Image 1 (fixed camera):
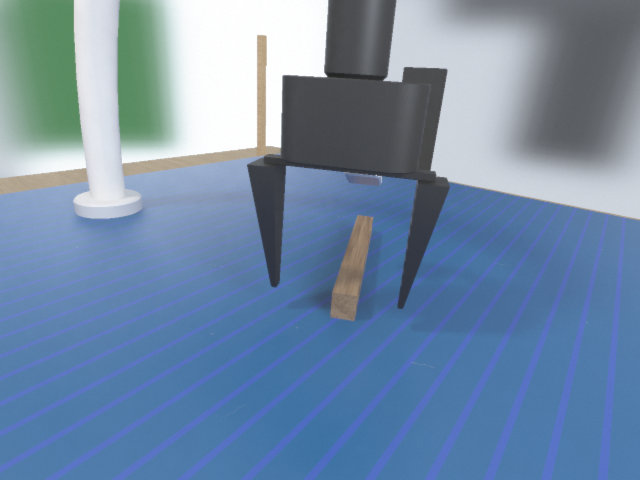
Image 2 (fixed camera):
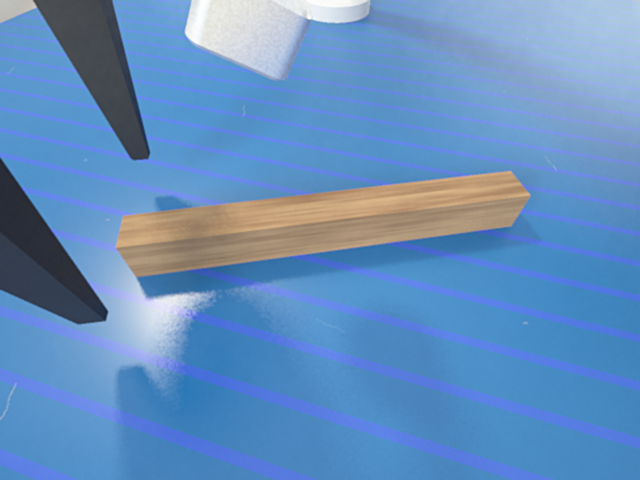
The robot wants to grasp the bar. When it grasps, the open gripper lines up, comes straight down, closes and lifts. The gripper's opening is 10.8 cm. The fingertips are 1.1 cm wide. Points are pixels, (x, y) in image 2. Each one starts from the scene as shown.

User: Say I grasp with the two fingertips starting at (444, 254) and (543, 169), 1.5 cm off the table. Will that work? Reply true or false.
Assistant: false

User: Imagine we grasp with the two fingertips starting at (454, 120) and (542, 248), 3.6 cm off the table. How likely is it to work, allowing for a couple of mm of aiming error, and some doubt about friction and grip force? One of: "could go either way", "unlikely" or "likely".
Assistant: unlikely

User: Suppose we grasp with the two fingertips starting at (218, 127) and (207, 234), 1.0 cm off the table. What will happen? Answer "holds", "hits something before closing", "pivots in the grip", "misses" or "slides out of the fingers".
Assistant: hits something before closing

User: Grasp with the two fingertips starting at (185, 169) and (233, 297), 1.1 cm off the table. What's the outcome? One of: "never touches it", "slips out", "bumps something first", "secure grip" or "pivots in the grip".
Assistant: pivots in the grip

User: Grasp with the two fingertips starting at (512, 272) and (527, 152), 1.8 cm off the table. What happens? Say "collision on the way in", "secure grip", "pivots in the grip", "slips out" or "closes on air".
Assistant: slips out

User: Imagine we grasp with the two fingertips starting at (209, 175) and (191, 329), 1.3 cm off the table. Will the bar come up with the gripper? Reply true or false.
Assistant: true

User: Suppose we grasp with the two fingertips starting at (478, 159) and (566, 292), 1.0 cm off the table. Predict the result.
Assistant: It's held firmly, and lifts cleanly.

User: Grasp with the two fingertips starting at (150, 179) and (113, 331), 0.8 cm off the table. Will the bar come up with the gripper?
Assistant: Yes

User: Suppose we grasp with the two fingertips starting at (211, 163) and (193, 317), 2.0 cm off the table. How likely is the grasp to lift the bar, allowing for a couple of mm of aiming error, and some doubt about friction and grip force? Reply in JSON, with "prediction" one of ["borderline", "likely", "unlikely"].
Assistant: {"prediction": "likely"}

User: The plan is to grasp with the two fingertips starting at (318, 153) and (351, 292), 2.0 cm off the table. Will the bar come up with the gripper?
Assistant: Yes
